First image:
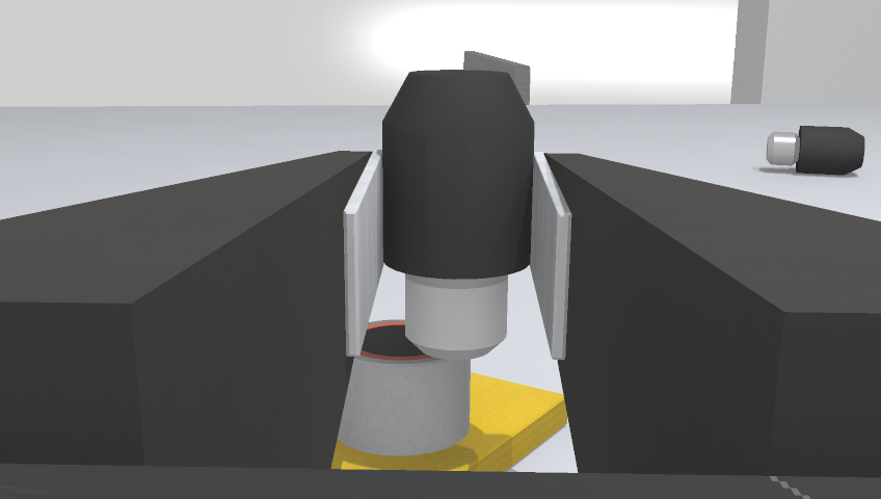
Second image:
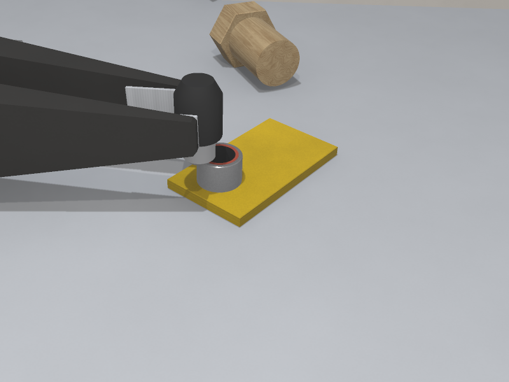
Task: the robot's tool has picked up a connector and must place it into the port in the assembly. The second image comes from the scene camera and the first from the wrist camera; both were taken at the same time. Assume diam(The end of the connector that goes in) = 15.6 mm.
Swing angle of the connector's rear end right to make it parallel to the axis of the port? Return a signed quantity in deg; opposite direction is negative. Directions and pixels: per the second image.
0
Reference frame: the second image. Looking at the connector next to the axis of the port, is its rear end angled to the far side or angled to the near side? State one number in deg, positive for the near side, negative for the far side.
0
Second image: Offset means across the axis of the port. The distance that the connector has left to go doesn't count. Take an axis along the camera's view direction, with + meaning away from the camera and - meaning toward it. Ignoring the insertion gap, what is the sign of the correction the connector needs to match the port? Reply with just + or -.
+
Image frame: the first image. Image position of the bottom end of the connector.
(455,347)
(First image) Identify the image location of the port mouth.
(401,340)
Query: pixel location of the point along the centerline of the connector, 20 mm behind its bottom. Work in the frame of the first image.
(457,220)
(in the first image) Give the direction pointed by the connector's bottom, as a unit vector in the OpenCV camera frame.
[-0.01, 0.97, 0.24]
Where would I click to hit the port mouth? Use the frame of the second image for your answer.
(219,154)
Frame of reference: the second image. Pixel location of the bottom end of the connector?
(199,159)
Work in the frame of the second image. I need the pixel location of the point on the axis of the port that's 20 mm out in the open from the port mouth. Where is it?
(219,118)
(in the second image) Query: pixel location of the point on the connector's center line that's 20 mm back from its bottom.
(198,122)
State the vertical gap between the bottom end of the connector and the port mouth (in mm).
1.8 mm
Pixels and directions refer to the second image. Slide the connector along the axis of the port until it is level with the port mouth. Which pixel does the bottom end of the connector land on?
(199,162)
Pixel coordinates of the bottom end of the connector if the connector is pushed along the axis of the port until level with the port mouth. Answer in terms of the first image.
(455,358)
